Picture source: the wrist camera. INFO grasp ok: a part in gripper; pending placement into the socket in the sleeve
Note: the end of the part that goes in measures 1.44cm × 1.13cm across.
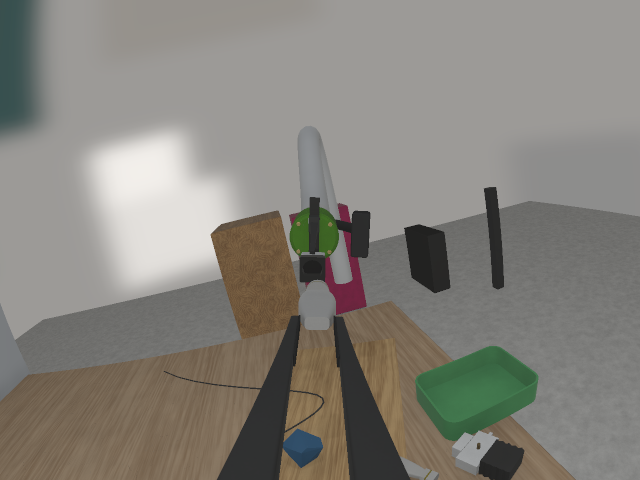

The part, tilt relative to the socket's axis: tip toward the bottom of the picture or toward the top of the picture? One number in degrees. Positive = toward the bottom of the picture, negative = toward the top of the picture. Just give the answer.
6
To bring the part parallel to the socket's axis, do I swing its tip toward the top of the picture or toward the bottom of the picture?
Up
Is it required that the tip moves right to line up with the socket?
No
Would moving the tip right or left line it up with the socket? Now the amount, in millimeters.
Left, 4.6 mm
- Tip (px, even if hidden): x=317, y=290
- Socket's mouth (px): x=312, y=269
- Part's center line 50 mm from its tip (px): x=317, y=305
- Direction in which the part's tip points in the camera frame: [0.00, 0.01, 1.00]
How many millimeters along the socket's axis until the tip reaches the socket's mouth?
Can't tell exactly from nearly end-on: probably 52 to 81 mm. A look from the side would settle it.
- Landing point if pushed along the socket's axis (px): x=317, y=270
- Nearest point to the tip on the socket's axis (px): x=310, y=290
